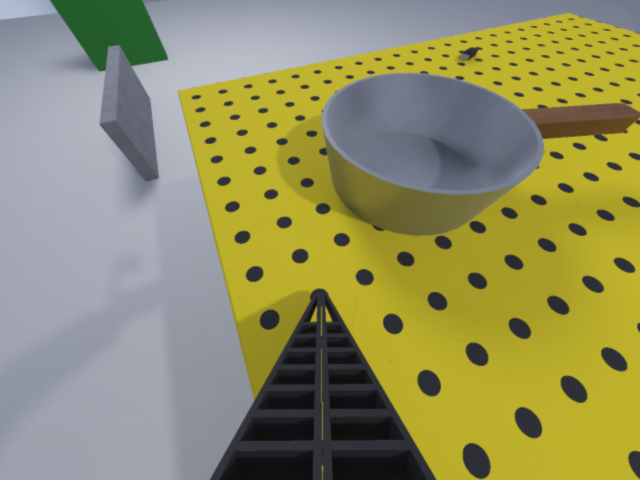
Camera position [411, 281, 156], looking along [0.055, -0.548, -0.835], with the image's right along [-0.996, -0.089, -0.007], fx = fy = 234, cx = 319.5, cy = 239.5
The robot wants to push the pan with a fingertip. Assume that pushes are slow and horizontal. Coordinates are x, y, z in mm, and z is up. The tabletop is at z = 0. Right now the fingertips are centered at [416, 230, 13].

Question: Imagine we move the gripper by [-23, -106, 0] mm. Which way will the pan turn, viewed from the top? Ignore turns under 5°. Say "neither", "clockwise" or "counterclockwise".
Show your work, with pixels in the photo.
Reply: The push goes from [321, 298] to [357, 182].
In the photo, it goes mostly up.
The center of mass is at [416, 158]. Projected to the push's height, it's at [414, 164].
The push's line passes left of the center of mass.
Pushing up, left of the center of mass, turns it clockwise.
Answer: clockwise

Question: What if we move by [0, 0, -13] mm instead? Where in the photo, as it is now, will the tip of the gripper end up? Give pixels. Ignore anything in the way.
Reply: [321, 304]

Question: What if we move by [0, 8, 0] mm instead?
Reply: [319, 310]
